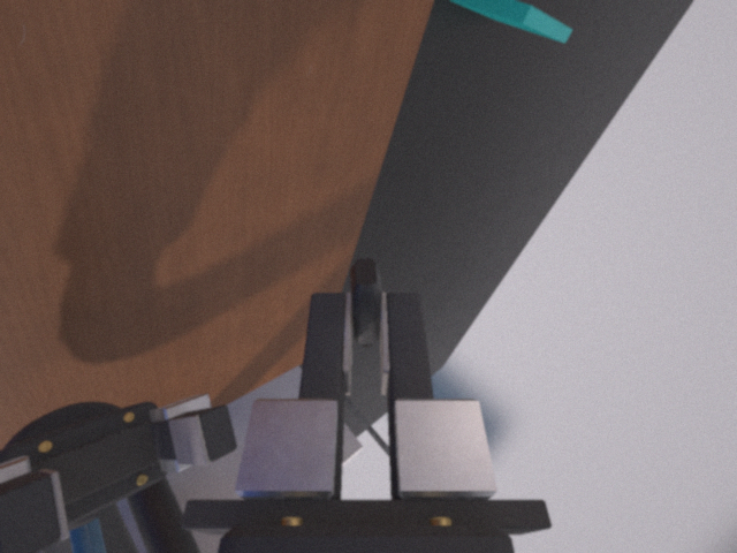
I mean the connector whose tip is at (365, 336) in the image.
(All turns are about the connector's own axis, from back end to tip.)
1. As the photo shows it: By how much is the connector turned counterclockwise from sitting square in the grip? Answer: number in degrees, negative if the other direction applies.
5
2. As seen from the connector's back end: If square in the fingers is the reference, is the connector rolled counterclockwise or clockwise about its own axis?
counterclockwise
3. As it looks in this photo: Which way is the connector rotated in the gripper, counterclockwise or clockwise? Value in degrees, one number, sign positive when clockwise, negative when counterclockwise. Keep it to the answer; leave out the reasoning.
-5
